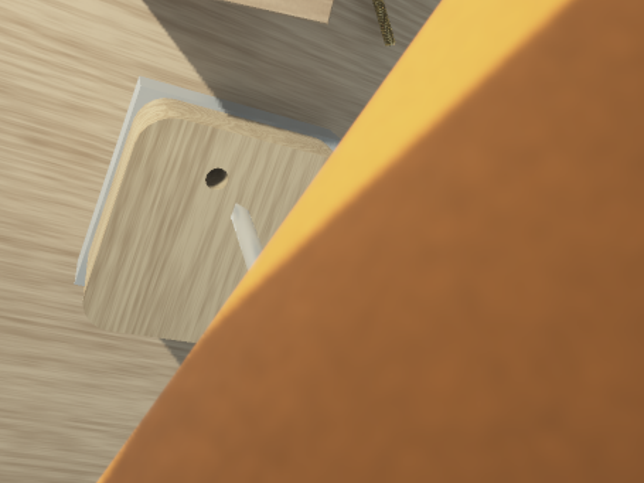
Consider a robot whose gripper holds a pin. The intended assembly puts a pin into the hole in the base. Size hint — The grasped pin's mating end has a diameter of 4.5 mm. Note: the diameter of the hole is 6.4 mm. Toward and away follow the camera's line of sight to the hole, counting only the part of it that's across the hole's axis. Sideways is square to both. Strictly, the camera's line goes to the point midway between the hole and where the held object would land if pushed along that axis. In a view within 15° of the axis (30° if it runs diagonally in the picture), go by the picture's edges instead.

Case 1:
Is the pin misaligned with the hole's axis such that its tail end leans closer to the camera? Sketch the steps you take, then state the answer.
Tip at [236, 204]
20 mm back along its center line: [249, 242]
If it were straight, that would be at [254, 245]
The difference has a component of 4.1 px closer to the camera
At about 4.02 px/mm, that's 4.1 / 4.02 = 1.0 mm
Its tail end leans asin(1.0 / 20) = 3° that way, so its tip points farther from the camera
Answer: Yes
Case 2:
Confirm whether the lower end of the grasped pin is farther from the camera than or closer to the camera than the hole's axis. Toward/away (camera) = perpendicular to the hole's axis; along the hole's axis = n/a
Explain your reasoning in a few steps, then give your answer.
Tip at [236, 204], hole at [216, 179]
Gap along the axis ≈ 11.2 mm
Pushed straight in, it lands at [228, 186]
Its miss has a component of 11.2 px farther from the camera
Scale that way ≈ 3.33 px/mm
Offset = 11.2 / 3.33 = 3.4 mm
Answer: Farther
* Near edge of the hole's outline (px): [212, 169]
